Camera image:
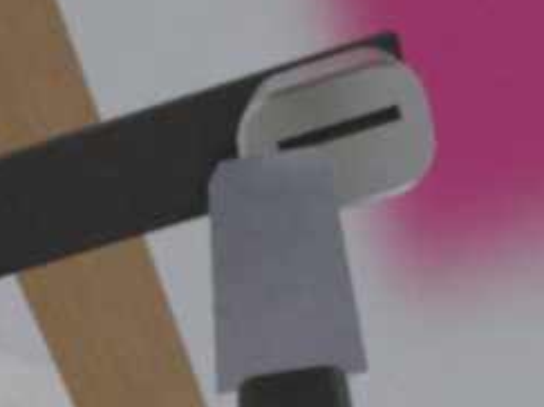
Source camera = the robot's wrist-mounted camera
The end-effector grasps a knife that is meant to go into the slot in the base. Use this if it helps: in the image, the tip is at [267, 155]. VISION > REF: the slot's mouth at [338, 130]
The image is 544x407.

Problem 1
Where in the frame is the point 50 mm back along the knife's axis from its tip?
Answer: [284, 313]

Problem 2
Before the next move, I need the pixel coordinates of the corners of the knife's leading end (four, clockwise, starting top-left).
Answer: [220, 161], [313, 146], [313, 149], [221, 164]

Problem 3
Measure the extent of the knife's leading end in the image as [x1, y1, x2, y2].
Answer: [220, 146, 313, 164]

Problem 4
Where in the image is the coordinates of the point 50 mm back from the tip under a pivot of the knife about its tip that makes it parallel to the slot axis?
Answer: [258, 201]

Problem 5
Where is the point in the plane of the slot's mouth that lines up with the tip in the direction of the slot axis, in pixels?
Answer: [267, 151]

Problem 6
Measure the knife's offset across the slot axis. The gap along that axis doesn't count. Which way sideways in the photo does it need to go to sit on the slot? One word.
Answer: right

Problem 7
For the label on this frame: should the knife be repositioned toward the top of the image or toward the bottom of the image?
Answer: Top

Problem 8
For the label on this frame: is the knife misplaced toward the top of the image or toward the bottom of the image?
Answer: Bottom

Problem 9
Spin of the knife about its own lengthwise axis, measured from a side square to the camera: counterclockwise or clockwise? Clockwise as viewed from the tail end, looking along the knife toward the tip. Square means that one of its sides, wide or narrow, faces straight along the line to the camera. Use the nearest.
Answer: counterclockwise

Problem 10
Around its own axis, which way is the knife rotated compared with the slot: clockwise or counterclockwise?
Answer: clockwise

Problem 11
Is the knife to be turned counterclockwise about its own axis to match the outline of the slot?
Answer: yes

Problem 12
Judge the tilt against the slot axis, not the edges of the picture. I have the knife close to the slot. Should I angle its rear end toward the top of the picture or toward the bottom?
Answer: Top

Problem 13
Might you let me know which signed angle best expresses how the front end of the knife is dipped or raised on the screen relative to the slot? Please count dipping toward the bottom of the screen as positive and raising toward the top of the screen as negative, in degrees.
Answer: -21°

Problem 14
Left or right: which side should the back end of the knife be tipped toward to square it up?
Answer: Left

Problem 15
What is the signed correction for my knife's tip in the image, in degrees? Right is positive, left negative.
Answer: 5°

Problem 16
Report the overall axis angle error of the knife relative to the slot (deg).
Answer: 21 degrees
